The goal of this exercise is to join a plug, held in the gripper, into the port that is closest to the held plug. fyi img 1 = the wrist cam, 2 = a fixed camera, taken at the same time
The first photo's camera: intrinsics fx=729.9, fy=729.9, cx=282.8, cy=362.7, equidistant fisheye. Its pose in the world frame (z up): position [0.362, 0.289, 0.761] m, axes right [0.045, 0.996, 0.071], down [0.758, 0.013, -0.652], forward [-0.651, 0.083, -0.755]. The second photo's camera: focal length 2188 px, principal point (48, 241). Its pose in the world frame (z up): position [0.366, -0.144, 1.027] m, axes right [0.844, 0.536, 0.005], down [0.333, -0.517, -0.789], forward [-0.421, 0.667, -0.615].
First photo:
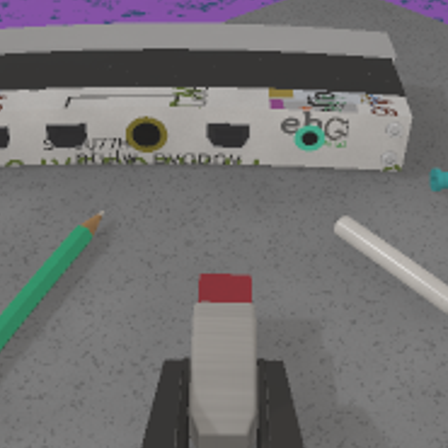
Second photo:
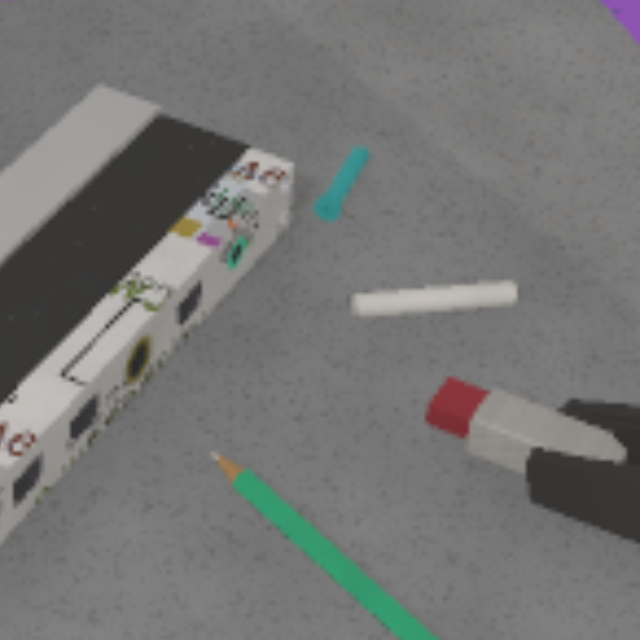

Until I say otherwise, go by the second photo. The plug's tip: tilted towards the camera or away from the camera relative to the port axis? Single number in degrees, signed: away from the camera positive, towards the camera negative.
0
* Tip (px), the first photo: (225, 285)
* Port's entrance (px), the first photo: (228, 135)
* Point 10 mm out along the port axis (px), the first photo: (227, 150)
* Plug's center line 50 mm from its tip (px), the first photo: (223, 438)
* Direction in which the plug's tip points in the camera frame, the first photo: [-0.04, -0.76, 0.65]
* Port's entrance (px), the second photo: (189, 304)
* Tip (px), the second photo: (436, 402)
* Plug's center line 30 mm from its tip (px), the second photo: (539, 442)
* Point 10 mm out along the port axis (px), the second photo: (219, 317)
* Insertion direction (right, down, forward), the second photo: [-0.84, -0.33, 0.42]
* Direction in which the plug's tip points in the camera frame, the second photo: [-0.84, -0.33, 0.42]
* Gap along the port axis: 77 mm
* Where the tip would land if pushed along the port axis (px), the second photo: (189, 304)
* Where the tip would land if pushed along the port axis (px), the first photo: (228, 135)
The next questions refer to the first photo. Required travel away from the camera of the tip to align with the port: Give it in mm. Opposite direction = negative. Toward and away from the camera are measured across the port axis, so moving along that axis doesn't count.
0
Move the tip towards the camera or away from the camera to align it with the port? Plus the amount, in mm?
0 mm
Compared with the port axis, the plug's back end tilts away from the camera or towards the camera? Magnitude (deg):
0°
